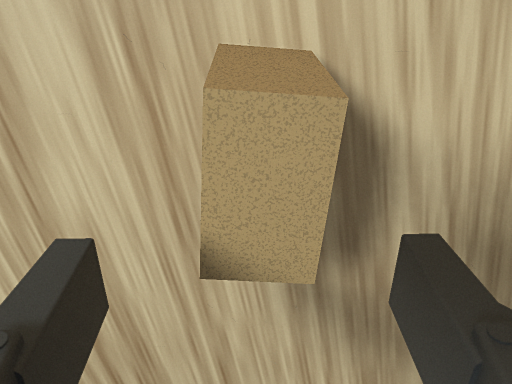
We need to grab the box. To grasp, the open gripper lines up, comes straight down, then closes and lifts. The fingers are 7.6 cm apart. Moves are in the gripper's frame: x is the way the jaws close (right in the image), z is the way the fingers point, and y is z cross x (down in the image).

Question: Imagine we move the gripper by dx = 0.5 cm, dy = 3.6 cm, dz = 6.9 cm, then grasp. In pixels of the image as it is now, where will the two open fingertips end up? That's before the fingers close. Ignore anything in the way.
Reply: (173, 237) and (344, 235)

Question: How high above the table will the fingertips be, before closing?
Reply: 4.2 cm

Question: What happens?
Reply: It's held firmly, and lifts cleanly.

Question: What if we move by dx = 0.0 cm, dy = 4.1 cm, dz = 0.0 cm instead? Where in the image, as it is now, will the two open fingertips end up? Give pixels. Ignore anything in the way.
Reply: (125, 381) and (373, 376)

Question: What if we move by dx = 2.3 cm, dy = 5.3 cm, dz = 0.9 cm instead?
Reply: (207, 380) and (430, 376)

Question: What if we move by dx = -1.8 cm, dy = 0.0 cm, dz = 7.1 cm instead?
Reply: (109, 162) and (296, 160)

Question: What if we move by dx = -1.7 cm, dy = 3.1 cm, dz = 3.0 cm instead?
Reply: (93, 289) and (306, 286)
